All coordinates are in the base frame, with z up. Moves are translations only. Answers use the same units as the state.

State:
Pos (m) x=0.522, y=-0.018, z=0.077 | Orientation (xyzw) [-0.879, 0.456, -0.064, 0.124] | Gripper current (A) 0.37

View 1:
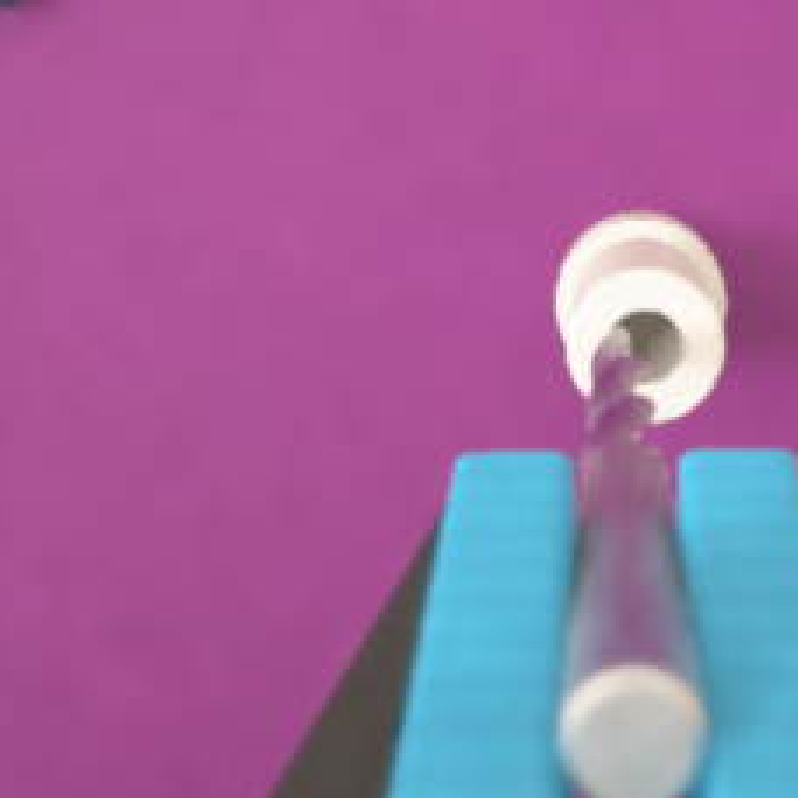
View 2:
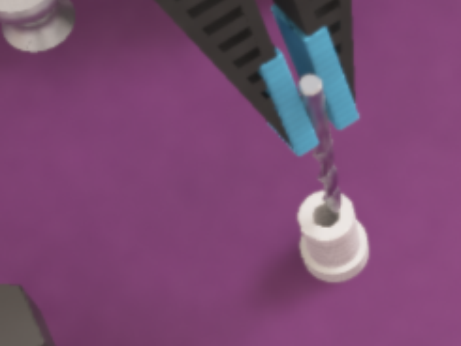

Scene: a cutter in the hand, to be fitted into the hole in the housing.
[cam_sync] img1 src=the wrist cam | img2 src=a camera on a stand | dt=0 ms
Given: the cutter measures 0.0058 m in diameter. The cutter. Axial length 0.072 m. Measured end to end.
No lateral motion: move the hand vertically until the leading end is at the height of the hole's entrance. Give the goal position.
x=0.522, y=-0.018, z=0.074
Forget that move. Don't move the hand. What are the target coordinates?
x=0.522, y=-0.018, z=0.077
